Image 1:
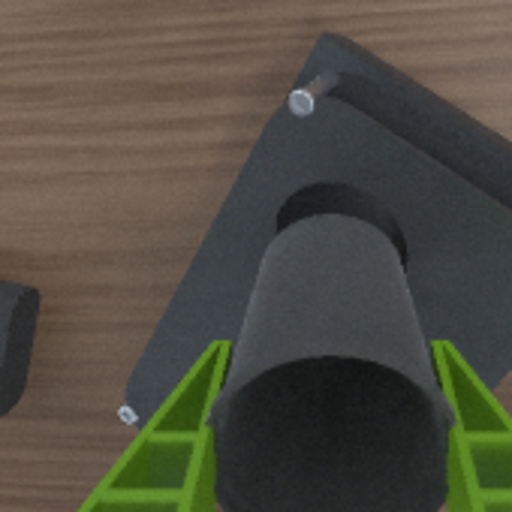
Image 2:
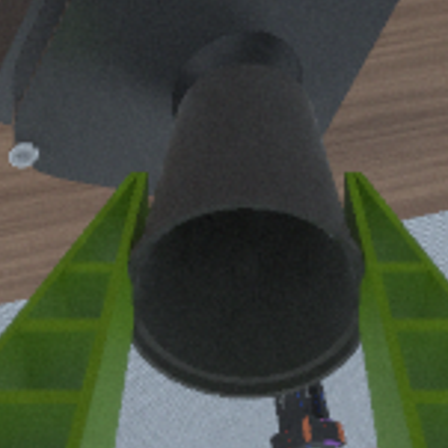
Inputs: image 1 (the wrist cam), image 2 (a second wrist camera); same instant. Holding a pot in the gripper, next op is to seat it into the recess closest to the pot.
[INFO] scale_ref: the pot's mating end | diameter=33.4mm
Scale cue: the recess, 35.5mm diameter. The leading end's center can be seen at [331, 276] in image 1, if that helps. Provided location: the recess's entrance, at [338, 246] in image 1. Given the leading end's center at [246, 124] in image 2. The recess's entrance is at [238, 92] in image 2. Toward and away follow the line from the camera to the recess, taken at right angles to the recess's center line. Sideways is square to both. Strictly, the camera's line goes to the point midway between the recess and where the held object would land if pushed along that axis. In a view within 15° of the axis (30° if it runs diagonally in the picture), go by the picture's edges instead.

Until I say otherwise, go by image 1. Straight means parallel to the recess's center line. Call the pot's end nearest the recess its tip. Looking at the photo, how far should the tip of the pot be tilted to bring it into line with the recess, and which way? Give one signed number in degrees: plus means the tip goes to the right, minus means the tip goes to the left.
18°
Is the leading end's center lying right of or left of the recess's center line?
right
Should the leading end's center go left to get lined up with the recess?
yes
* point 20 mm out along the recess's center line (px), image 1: [310, 292]
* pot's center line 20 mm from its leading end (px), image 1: [331, 335]
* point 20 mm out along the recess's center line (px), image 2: [266, 141]
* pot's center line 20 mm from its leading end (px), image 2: [246, 183]
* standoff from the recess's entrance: 12.8 mm
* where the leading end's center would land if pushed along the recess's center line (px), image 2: [229, 93]
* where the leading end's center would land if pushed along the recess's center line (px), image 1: [348, 248]
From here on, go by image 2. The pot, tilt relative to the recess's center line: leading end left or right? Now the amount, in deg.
17° right
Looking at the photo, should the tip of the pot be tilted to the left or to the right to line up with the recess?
To the left.
